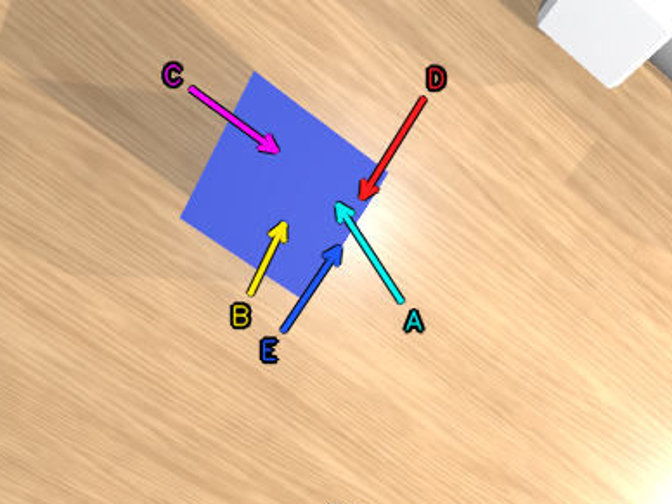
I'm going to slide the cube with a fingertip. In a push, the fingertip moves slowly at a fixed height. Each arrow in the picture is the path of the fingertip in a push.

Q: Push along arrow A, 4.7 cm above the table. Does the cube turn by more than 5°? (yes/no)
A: yes
